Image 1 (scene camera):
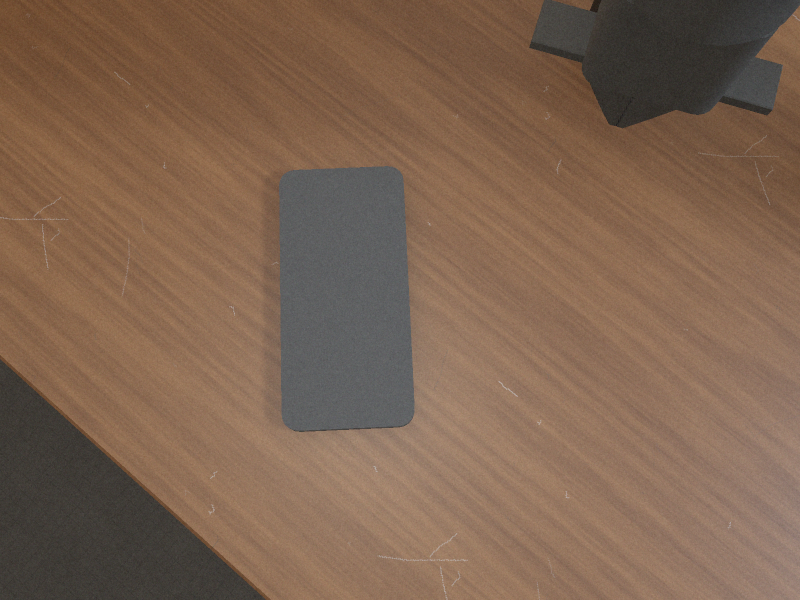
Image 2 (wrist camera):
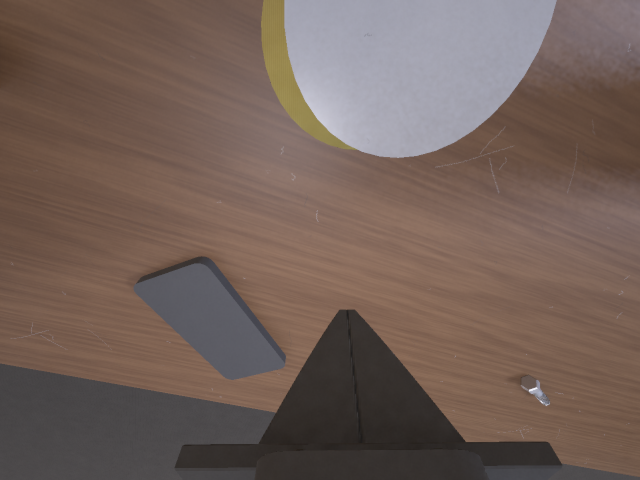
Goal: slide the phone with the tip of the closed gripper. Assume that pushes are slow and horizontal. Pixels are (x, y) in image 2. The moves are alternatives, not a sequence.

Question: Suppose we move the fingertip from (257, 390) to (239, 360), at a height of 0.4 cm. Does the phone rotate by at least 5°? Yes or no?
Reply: No

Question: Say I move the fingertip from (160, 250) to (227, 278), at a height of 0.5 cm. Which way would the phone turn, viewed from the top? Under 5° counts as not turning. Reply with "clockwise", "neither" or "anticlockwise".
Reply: clockwise

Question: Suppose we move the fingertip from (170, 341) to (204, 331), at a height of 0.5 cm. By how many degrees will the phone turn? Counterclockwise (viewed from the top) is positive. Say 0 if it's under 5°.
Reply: 0

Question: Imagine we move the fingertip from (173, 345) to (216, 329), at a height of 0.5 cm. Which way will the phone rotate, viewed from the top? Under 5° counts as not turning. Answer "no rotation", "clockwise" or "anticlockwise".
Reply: no rotation

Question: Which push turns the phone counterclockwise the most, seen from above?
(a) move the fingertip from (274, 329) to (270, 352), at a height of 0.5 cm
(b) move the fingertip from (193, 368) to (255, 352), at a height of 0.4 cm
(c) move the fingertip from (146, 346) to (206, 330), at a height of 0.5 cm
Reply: (b)

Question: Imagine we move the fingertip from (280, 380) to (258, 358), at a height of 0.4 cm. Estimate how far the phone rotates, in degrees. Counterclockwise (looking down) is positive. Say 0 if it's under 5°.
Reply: 0

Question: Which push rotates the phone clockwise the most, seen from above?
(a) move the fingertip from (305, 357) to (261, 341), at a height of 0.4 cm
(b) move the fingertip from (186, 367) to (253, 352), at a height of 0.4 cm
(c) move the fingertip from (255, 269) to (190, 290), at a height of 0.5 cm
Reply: (a)
